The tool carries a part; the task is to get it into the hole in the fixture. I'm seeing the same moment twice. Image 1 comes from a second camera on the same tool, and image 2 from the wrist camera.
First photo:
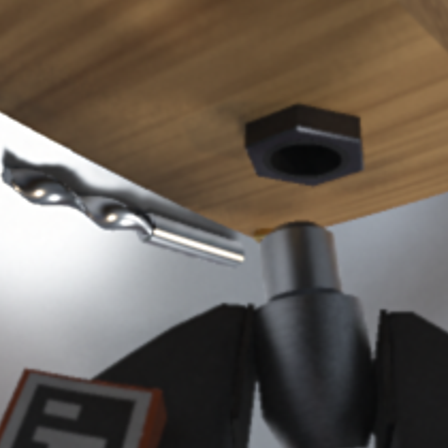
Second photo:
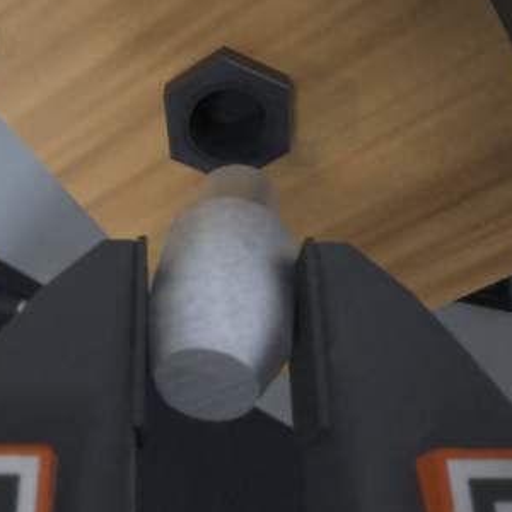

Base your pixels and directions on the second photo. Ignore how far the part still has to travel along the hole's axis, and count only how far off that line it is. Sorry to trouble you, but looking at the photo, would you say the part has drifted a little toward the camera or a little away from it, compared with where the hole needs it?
away
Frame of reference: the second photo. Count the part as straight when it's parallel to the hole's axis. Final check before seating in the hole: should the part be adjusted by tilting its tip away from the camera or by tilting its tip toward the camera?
It should be adjusted by tilting its tip 2° away from the camera.
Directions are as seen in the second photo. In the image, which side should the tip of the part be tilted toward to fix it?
Left
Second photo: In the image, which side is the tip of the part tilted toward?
Right
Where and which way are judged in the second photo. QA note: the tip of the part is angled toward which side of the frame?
Right
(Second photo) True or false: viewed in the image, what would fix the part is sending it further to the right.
False
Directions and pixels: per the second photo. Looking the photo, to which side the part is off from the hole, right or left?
Right
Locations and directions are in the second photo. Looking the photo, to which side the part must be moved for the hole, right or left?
Left
